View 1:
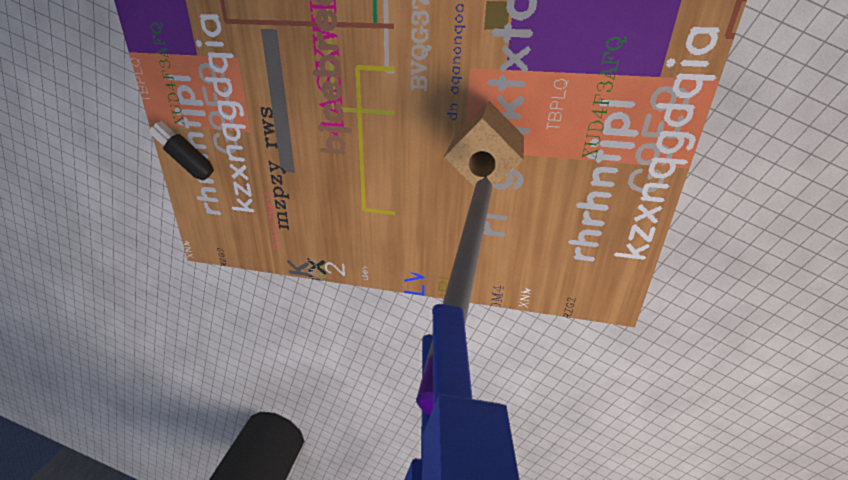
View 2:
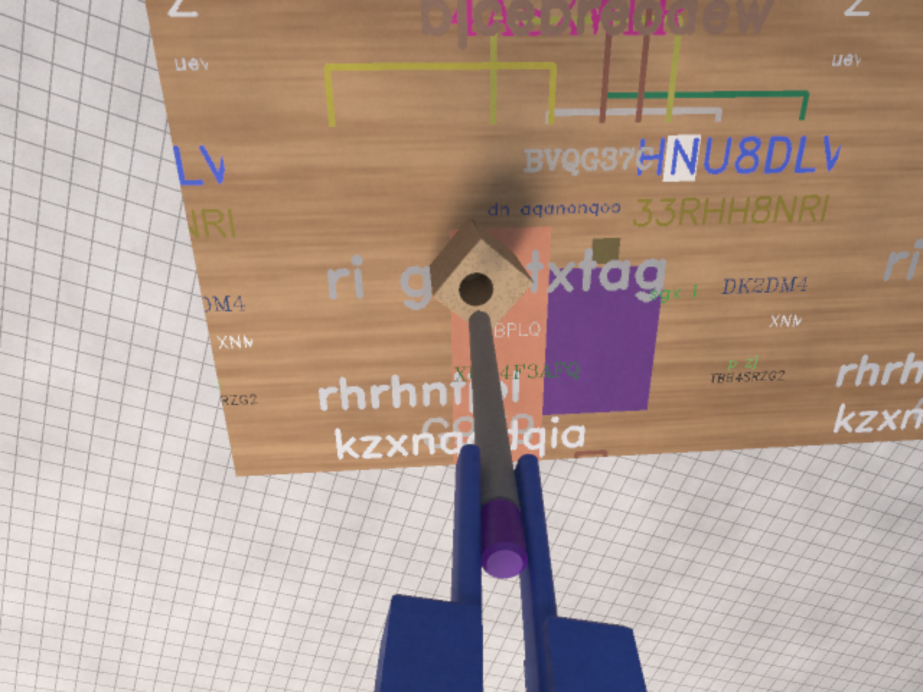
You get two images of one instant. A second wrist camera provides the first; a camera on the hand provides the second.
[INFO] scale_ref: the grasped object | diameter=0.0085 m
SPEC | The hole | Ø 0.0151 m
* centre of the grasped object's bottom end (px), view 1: (486,176)
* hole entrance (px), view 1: (482,164)
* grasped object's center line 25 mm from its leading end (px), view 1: (481,198)
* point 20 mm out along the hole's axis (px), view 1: (478,176)
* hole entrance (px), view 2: (476,289)
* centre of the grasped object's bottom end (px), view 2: (478,311)
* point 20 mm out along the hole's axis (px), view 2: (481,304)
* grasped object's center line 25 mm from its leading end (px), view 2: (480,332)
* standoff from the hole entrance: 17 mm
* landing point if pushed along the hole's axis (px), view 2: (474,298)
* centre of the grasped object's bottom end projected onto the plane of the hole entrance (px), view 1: (488,166)
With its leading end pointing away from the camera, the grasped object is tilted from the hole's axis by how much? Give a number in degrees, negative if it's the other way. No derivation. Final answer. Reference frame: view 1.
-4
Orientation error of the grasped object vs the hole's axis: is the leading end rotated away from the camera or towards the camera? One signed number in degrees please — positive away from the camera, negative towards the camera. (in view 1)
-4
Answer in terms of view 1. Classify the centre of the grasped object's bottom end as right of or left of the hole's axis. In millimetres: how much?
4 mm right
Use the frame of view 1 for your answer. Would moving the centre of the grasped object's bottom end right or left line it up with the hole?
left
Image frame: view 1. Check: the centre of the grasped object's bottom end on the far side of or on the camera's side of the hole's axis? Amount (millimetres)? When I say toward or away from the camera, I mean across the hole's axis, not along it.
0 mm
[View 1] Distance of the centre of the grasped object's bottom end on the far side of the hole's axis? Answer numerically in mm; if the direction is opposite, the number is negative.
0
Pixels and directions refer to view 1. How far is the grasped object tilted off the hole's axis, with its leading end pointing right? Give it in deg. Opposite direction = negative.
0
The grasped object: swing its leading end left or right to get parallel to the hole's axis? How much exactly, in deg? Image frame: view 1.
0 degrees
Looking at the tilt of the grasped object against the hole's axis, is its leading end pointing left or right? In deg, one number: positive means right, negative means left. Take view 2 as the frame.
4
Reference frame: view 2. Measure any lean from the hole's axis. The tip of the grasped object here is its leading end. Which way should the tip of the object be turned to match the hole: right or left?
Left
